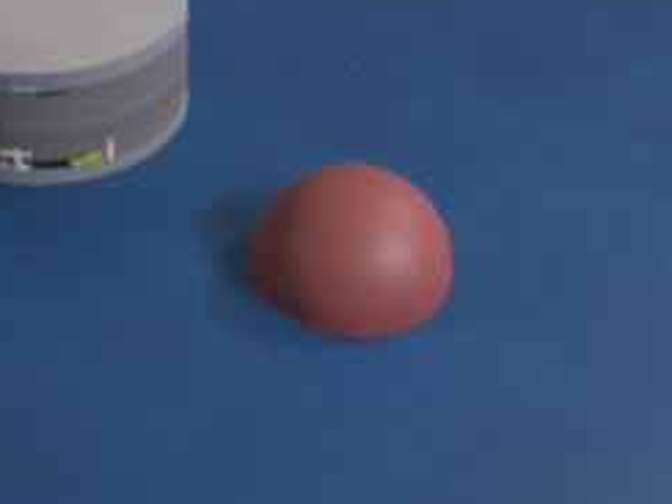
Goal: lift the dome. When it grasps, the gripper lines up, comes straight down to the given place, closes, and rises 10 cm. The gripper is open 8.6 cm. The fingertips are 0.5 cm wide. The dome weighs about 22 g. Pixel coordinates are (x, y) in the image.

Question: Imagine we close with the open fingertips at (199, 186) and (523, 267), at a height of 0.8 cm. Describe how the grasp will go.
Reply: It's held firmly, and lifts cleanly.
